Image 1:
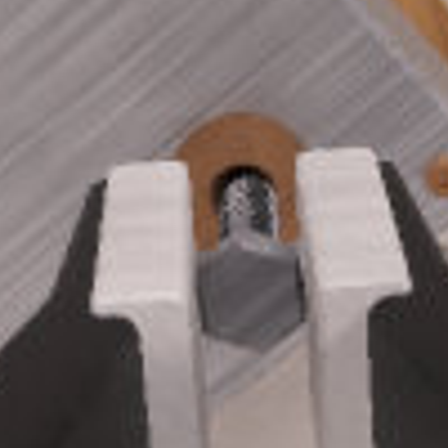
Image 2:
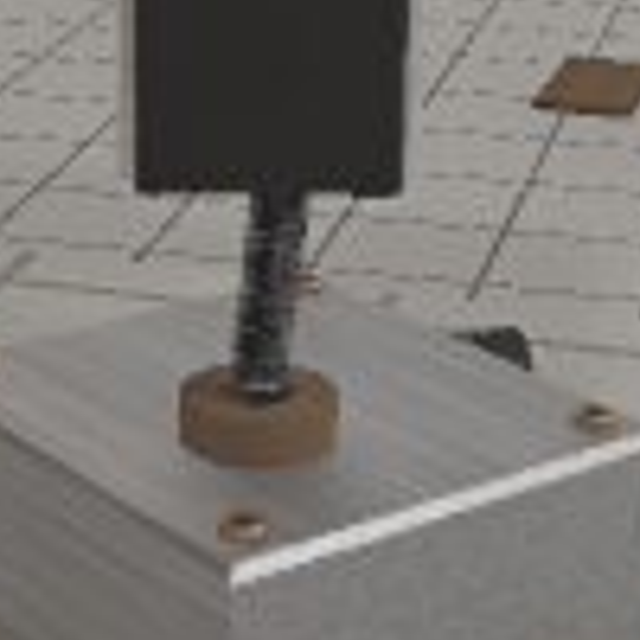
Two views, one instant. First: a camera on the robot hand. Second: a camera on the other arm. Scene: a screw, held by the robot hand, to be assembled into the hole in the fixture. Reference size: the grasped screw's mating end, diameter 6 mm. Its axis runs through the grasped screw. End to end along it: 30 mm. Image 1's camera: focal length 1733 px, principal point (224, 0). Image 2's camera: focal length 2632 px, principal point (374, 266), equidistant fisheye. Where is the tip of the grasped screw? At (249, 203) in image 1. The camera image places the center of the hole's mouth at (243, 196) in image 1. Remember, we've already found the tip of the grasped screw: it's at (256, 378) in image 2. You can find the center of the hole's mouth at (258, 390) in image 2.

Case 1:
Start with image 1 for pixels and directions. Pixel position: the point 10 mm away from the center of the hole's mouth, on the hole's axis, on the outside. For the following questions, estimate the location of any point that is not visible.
(245, 234)

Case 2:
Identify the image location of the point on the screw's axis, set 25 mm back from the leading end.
(250, 281)

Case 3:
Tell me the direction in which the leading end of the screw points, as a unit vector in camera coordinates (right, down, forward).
[0.01, -0.16, 0.99]

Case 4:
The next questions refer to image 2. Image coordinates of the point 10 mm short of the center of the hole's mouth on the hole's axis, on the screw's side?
(260, 291)

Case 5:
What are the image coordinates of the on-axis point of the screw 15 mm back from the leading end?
(276, 228)

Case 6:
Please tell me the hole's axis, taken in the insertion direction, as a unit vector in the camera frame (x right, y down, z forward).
[-0.03, 0.94, 0.33]

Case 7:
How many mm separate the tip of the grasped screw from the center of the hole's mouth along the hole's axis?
1 mm

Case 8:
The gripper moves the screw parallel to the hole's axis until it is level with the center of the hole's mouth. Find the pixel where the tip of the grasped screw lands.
(256, 393)

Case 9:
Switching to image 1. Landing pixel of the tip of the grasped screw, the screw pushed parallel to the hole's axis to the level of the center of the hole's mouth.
(248, 197)

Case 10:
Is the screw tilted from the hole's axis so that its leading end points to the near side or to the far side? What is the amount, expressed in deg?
Far side, 6°

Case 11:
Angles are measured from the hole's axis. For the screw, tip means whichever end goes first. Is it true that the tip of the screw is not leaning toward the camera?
Yes

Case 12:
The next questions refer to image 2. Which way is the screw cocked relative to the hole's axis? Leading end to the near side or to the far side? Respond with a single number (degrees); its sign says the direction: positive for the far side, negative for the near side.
-1
